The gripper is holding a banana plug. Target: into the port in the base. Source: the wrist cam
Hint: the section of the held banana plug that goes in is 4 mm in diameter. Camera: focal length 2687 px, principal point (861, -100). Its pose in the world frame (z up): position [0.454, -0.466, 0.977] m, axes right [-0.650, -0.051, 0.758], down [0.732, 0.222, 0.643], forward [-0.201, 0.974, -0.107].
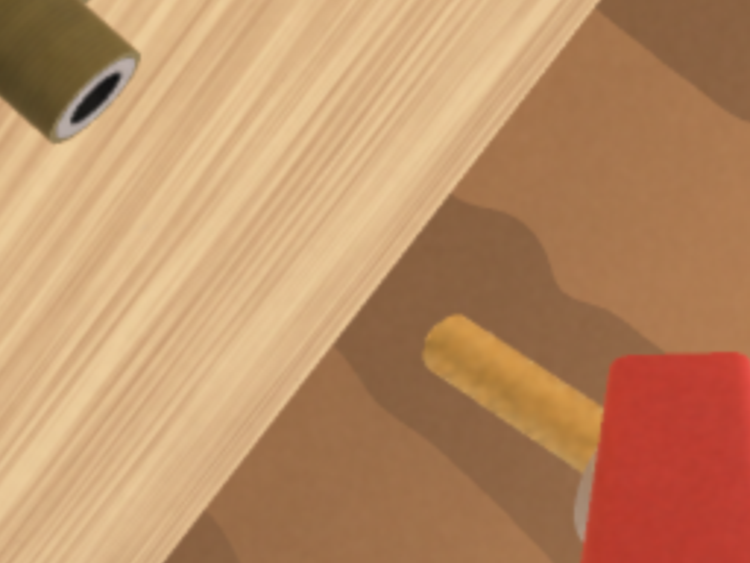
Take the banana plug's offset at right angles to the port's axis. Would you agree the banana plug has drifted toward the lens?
No
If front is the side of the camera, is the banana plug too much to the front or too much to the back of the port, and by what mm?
Too much to the back, 7.4 mm.
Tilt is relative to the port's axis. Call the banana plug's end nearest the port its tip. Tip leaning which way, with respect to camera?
Away from the camera.
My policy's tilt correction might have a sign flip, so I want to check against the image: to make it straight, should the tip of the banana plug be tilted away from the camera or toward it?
The tip should be tilted toward the camera.
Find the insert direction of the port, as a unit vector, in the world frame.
[0.00, 0.00, -1.00]
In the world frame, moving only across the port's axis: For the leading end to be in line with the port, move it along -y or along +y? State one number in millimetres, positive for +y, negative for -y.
-7.5
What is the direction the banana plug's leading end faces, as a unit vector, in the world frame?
[0.12, 0.49, -0.86]
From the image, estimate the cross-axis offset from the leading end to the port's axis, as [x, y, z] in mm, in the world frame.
[2.9, -7.5, 0.0]
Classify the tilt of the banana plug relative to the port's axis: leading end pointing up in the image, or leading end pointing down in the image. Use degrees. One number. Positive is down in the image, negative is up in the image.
6
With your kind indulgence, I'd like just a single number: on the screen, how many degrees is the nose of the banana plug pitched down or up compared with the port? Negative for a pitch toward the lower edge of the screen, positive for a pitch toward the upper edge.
-6°
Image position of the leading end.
(440, 338)
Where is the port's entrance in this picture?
(95, 97)
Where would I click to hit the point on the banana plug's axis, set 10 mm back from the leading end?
(547, 409)
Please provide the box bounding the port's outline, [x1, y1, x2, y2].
[69, 70, 121, 124]
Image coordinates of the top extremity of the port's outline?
(120, 71)
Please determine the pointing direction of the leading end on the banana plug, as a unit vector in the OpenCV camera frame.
[-0.76, -0.36, 0.54]
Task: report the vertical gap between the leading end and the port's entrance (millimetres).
25.7 mm
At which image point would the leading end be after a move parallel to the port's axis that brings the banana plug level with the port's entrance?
(152, 81)
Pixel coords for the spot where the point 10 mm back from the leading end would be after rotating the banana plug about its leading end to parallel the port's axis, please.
(555, 441)
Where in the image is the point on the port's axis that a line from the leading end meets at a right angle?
(396, 367)
